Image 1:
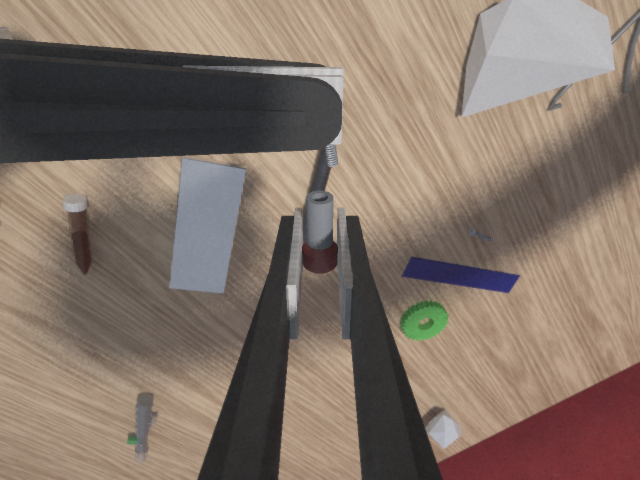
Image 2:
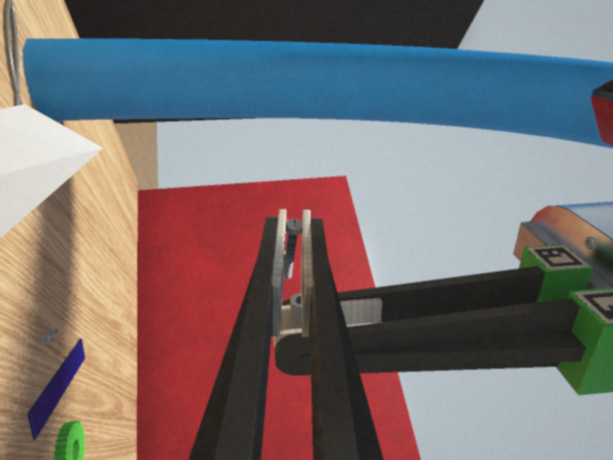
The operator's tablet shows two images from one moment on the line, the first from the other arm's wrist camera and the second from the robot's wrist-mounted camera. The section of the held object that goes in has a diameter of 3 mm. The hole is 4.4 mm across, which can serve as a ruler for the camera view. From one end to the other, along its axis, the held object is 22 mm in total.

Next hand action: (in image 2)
Tilt the held object's rear end 5° left and 7° away from the camera, pivoting on its leading end. Shift the held object 5 mm right and 3 mm towards the camera. Then slide it straight in.
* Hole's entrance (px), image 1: (319, 197)
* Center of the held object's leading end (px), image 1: (333, 164)
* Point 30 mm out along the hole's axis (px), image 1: (319, 80)
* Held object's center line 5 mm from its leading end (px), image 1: (330, 147)
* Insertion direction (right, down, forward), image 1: [0.00, 0.81, 0.58]
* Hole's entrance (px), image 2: (301, 300)
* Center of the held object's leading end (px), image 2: (286, 276)
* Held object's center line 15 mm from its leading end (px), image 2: (292, 240)
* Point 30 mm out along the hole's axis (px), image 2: (306, 220)
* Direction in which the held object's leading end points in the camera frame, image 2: [-0.14, 0.80, 0.58]
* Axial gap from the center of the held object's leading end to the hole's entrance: 7 mm
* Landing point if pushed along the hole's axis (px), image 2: (286, 293)
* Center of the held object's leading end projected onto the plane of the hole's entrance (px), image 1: (332, 188)
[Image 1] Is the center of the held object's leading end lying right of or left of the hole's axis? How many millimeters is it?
3 mm right
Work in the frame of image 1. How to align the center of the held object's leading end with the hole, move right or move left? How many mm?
3 mm left
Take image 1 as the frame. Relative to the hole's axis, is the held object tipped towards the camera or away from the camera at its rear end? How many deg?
4° towards
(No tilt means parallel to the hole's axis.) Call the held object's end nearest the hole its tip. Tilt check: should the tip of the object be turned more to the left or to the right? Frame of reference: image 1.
left
